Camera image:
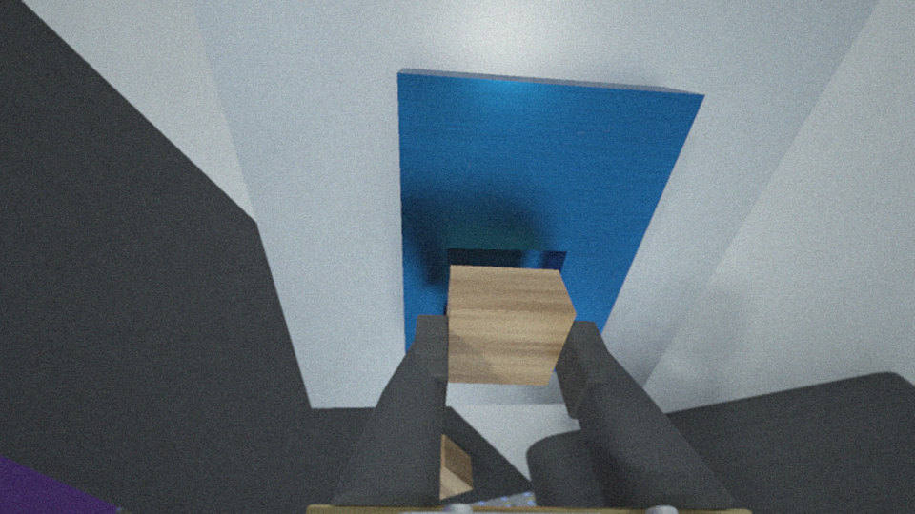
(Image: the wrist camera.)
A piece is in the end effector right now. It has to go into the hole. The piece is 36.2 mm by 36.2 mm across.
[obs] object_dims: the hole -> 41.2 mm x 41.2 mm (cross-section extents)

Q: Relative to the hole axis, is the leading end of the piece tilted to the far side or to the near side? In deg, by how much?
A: near side, 2.5°
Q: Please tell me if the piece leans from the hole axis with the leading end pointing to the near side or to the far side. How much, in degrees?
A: near side, 2.5°
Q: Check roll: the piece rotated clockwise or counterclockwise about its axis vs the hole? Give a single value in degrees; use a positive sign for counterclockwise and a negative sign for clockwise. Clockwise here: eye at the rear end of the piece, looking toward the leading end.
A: 0.0
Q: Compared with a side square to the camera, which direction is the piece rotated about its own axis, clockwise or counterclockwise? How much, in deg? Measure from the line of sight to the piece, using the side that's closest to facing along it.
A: clockwise, 14.4°
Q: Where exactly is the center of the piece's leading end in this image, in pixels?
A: (497, 306)
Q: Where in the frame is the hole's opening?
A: (499, 296)
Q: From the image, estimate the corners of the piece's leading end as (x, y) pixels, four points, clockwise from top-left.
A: (450, 265), (558, 270), (535, 340), (445, 337)
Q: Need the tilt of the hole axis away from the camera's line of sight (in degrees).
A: 41.3°
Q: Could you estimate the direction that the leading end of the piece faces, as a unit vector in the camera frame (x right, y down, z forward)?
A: [-0.01, -0.60, 0.80]
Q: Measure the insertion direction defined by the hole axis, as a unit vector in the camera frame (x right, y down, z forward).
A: [-0.06, -0.55, 0.83]
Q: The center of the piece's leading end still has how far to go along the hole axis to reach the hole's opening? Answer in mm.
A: 3.3 mm
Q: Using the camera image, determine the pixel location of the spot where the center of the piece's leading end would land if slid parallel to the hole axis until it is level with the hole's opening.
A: (495, 300)
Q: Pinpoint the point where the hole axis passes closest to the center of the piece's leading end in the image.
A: (501, 302)
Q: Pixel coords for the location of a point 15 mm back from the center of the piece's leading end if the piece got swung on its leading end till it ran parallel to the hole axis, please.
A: (504, 337)
